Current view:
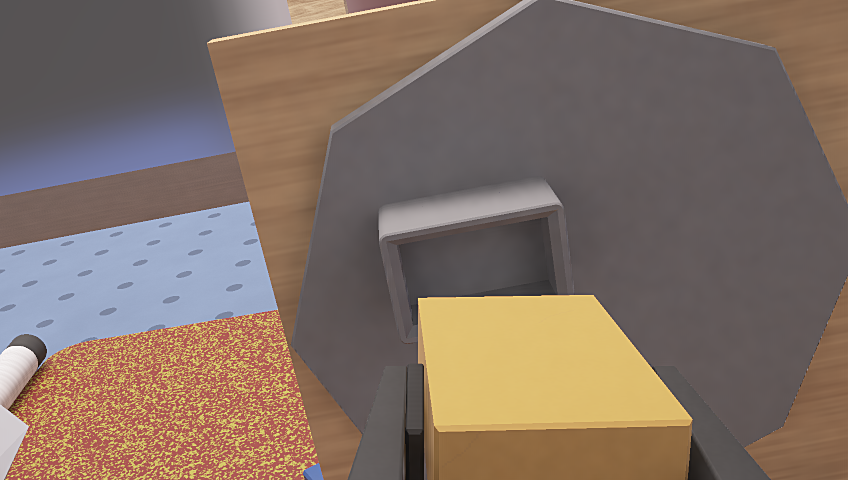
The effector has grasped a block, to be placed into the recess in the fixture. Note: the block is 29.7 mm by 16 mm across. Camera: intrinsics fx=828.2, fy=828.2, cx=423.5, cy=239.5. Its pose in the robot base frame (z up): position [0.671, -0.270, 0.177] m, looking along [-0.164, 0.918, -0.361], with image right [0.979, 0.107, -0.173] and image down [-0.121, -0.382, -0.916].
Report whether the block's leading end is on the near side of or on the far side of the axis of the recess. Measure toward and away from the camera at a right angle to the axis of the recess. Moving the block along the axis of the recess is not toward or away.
near side
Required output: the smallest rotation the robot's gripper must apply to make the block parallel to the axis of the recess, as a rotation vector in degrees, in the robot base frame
[7, 1, 0]
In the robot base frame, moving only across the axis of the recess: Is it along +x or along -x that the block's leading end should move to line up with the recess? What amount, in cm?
+x, 0.01 cm
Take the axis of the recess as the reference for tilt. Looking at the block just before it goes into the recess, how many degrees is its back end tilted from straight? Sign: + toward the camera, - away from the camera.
+7°
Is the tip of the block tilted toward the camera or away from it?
away
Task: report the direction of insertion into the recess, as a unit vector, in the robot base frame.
[-0.17, 0.99, 0.00]
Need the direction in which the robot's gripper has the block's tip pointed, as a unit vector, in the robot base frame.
[-0.18, 0.98, -0.12]
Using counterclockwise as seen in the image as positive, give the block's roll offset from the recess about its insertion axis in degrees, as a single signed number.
-10
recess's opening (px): [480, 275]
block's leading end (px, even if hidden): [504, 340]
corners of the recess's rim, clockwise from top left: [397, 248], [549, 219], [560, 302], [413, 329]
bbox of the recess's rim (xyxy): [397, 219, 560, 329]
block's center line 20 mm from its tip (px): [523, 388]
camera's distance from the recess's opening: 18.5 cm
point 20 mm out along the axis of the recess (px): [492, 315]
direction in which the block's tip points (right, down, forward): [-0.05, -0.24, 0.97]
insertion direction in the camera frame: [-0.06, -0.36, 0.93]
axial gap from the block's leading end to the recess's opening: 4.28 cm
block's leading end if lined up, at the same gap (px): [510, 373]
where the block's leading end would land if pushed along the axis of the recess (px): [474, 248]
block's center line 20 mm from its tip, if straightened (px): [524, 403]
